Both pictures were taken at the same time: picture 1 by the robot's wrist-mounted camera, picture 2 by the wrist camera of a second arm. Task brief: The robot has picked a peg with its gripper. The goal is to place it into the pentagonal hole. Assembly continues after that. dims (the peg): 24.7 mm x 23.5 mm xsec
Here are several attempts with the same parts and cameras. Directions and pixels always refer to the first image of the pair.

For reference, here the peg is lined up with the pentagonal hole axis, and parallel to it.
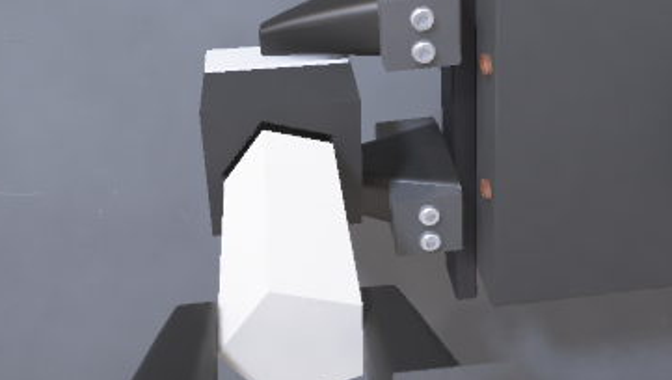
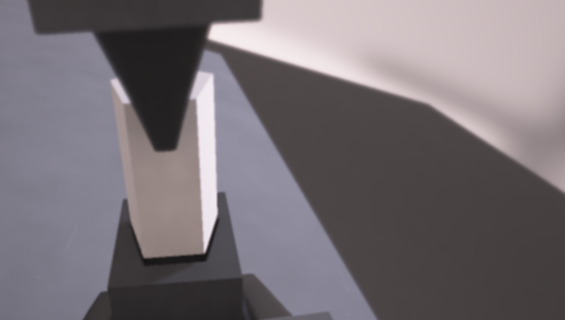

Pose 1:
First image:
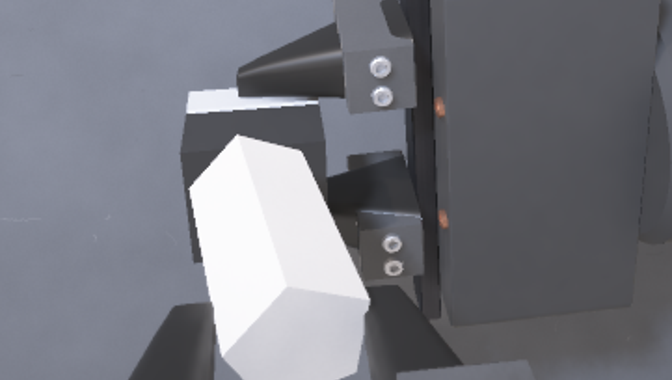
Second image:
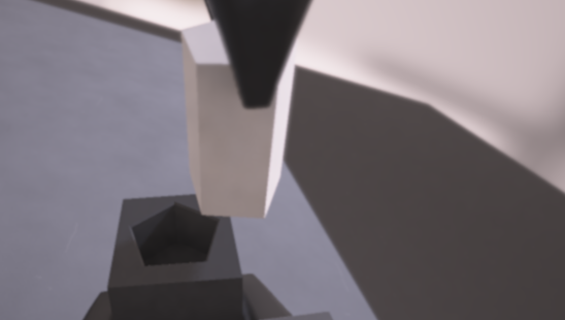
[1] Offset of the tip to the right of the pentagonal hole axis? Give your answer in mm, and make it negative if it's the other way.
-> -1.7

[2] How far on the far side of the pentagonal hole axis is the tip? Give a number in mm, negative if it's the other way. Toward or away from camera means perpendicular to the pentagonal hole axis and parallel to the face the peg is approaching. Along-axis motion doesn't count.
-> -16.8

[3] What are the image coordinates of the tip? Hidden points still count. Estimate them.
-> [250, 184]

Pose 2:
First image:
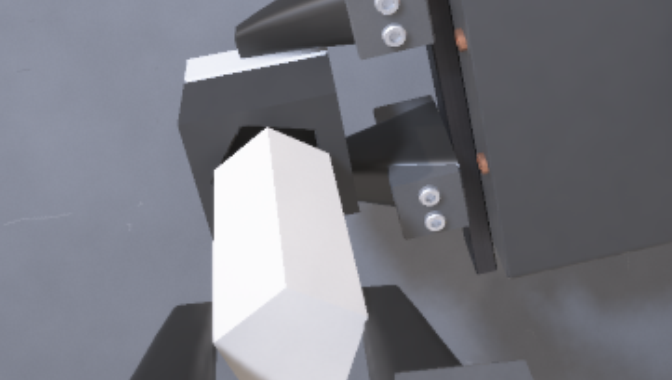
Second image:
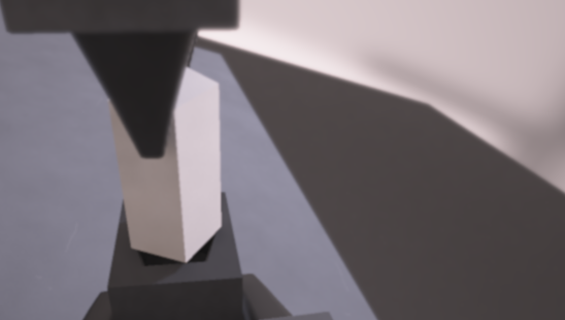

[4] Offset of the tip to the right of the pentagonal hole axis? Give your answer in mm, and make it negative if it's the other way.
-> 0.2

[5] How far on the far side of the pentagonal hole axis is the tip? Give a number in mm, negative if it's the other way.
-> 0.0

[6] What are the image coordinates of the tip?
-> [273, 177]
